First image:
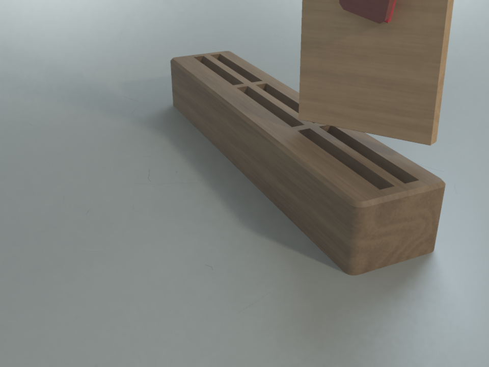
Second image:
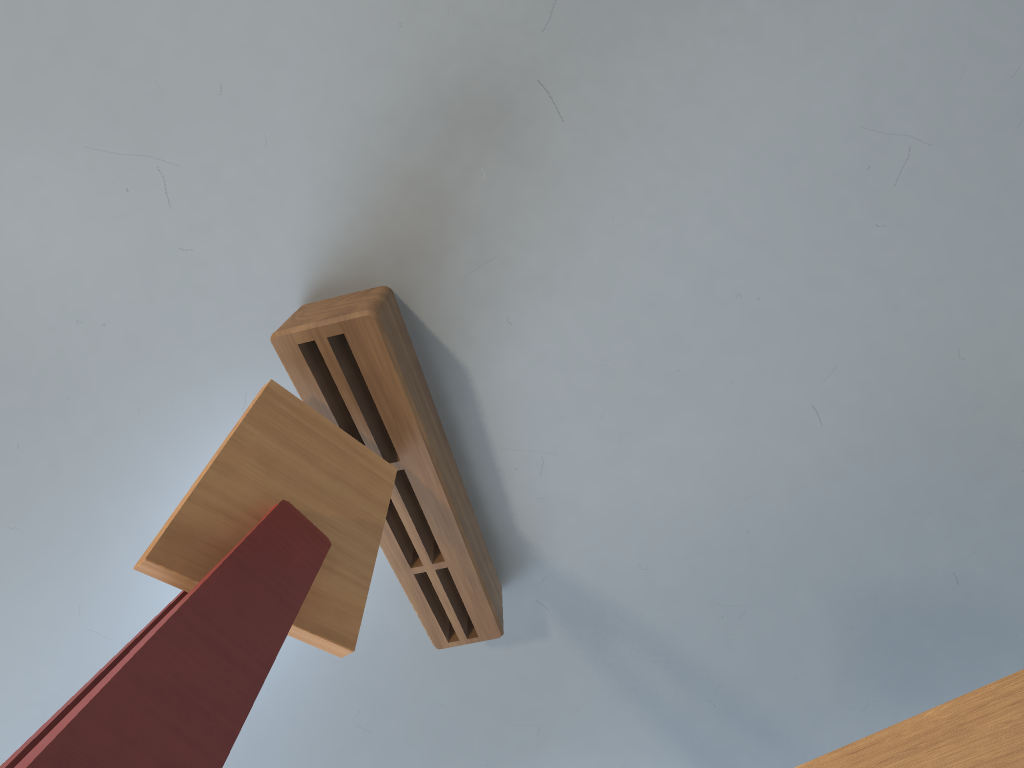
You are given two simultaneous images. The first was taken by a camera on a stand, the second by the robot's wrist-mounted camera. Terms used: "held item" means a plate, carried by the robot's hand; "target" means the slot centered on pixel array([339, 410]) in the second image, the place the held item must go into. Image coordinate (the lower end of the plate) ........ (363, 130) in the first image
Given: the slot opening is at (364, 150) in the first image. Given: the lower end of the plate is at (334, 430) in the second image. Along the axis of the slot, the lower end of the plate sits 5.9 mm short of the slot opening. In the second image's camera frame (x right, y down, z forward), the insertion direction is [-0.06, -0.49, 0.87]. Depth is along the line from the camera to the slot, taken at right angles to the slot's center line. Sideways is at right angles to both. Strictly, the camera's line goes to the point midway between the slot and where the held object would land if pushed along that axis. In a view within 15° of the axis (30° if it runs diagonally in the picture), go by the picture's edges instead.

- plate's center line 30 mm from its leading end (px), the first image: (369, 41)
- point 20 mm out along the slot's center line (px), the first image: (369, 95)
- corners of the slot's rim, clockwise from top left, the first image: (318, 126), (331, 124), (419, 180), (405, 183)
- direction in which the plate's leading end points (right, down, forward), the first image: [0.00, 0.93, 0.37]
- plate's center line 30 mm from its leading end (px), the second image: (303, 503)
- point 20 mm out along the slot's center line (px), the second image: (321, 447)
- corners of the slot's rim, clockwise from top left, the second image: (297, 344), (314, 340), (375, 466), (360, 469)
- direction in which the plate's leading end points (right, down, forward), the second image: [-0.03, -0.57, 0.82]
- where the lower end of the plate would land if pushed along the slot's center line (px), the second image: (339, 420)
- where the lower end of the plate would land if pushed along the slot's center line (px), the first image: (361, 145)
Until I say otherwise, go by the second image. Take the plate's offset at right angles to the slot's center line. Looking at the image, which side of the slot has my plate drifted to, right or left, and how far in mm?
Right, 1 mm
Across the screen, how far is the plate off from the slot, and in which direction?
1 mm to the right
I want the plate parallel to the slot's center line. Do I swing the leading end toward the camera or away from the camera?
away
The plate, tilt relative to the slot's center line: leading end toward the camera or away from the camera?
toward
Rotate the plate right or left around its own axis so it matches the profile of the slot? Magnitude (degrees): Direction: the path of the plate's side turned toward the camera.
right, 27 degrees
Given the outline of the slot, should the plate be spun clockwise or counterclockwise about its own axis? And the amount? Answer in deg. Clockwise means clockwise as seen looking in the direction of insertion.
clockwise, 27 degrees
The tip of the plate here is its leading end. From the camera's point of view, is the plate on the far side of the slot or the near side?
The far side
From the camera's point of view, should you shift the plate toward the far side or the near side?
The near side
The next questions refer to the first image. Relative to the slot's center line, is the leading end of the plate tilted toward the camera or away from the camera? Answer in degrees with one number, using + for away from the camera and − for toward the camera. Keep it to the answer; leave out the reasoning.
-6
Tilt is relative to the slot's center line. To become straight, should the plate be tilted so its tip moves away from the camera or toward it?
It should be tilted so its tip moves away from the camera.
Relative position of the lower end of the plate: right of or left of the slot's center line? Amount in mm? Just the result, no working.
left, 1 mm
